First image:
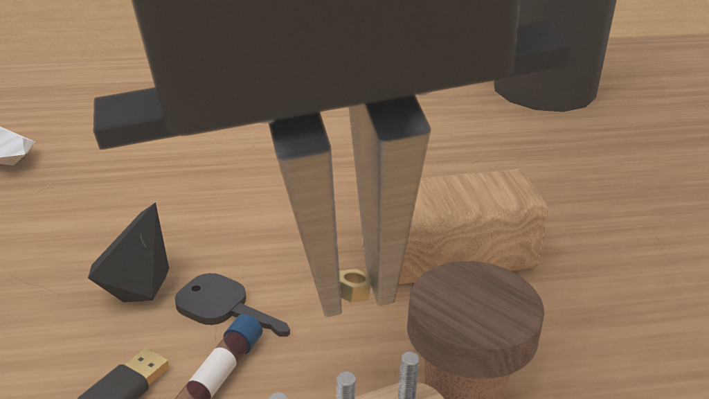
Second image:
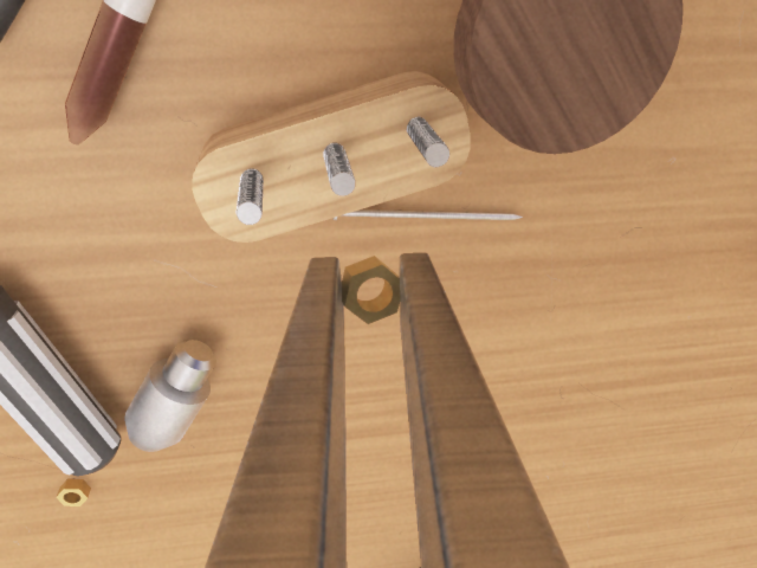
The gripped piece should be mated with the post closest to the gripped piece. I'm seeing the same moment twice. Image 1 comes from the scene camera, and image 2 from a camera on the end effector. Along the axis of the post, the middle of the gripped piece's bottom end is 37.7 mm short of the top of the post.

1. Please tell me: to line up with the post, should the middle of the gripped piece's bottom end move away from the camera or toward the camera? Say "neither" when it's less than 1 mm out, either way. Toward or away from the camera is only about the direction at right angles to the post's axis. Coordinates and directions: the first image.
away
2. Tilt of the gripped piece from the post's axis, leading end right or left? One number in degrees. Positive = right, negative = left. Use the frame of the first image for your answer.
-5
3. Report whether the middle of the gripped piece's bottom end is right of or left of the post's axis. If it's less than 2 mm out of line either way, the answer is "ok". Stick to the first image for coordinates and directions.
ok
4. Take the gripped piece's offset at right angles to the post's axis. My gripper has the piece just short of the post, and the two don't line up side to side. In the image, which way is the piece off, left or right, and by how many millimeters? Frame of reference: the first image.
Right, 1.0 mm
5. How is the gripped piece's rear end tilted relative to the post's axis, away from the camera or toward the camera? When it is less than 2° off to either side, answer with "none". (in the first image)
away
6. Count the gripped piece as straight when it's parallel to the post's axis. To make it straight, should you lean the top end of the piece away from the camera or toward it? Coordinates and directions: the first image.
toward
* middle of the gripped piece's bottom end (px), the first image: (352, 293)
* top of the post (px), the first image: (346, 377)
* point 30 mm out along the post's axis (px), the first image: (348, 305)
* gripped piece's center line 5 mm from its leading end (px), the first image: (354, 278)
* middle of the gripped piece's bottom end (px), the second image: (367, 284)
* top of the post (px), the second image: (343, 184)
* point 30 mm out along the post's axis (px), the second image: (360, 244)
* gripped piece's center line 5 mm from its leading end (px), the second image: (374, 294)
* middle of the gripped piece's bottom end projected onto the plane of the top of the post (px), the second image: (344, 201)
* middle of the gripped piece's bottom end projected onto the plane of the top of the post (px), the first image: (349, 387)
